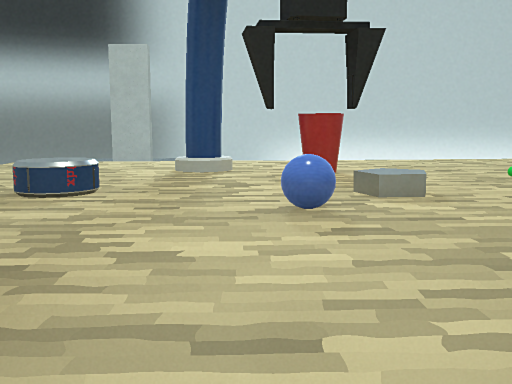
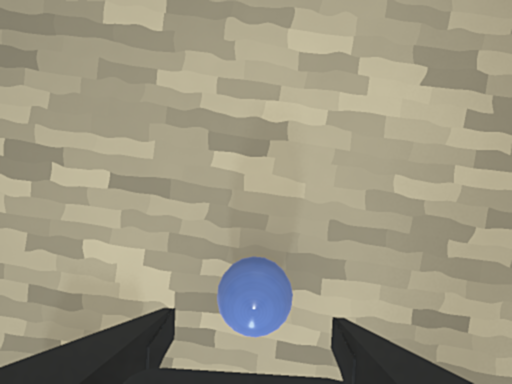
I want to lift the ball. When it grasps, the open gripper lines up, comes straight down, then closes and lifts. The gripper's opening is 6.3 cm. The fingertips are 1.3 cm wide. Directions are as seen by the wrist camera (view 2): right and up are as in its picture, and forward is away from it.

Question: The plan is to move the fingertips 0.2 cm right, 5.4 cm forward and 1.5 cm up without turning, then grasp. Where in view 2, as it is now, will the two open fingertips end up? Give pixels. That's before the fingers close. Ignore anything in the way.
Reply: (203, 256) and (310, 261)

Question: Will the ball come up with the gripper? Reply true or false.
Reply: false

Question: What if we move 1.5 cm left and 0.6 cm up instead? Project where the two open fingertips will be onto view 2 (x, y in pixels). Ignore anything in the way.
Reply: (138, 307) and (293, 316)

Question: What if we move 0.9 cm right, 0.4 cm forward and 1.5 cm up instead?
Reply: (200, 282) and (351, 290)

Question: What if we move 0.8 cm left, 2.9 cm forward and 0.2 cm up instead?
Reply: (175, 292) and (300, 299)

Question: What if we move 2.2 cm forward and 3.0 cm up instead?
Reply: (188, 240) and (319, 246)

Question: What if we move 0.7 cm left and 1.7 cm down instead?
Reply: (159, 364) and (315, 374)

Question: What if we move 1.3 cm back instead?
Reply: (164, 339) and (340, 349)
